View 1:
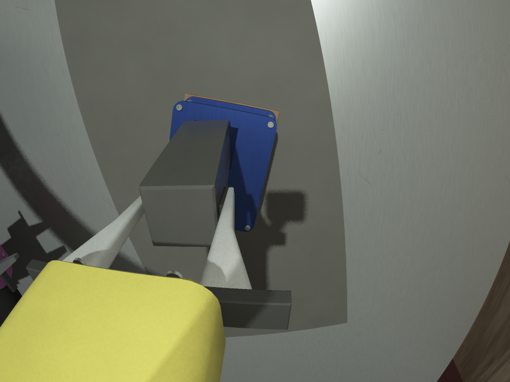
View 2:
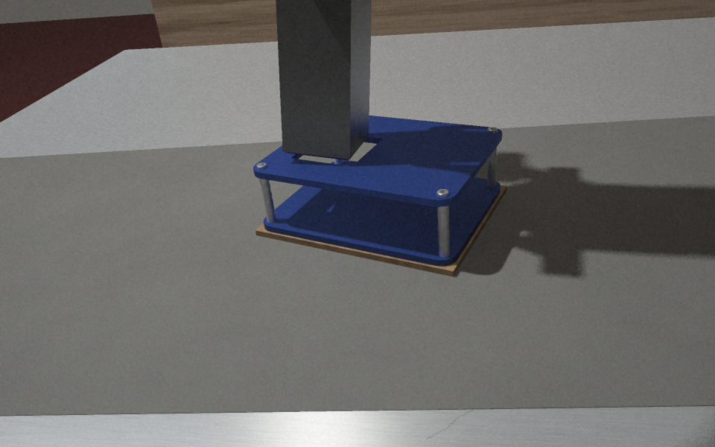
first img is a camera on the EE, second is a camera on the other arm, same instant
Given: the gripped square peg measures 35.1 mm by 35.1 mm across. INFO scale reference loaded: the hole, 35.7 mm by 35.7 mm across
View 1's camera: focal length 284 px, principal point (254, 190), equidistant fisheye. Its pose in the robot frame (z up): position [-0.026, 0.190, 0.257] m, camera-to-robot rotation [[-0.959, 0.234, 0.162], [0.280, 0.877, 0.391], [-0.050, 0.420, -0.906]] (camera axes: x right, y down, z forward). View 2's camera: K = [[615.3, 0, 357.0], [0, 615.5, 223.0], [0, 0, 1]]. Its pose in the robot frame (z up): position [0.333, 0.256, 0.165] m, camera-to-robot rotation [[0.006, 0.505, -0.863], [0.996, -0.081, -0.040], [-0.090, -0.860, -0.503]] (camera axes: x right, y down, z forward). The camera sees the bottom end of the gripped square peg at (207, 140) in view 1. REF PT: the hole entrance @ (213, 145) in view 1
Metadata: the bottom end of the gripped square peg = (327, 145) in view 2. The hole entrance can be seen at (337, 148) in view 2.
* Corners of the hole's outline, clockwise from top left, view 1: (194, 120), (238, 128), (230, 169), (189, 161)
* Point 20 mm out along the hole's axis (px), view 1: (208, 152)
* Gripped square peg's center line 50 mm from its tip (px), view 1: (198, 167)
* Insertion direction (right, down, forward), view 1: [0.05, -0.42, 0.91]
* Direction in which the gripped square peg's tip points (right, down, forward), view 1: [-0.03, -0.50, 0.87]
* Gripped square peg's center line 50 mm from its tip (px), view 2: (326, 47)
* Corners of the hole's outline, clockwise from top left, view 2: (290, 157), (325, 132), (382, 138), (351, 166)
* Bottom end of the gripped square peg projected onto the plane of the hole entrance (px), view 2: (327, 150)
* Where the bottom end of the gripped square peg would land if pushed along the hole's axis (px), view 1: (208, 140)
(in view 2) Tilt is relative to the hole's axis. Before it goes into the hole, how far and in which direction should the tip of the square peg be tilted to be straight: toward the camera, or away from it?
2° away from the camera
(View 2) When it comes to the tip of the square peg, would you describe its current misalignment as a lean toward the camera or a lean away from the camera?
Toward
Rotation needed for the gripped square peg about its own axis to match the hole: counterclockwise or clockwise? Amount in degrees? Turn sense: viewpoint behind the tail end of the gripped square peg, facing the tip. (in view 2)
Clockwise, 11°
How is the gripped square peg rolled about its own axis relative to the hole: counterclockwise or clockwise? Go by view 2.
Counterclockwise
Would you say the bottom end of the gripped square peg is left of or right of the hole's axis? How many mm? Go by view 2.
Left, 5.2 mm
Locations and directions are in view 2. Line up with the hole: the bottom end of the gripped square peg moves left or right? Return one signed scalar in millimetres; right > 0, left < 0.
5.2
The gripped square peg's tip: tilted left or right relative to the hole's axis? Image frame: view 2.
Left
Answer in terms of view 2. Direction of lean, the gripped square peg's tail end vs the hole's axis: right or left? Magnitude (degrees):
Right, 6°
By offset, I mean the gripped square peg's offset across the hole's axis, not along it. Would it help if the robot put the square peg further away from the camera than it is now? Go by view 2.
Yes
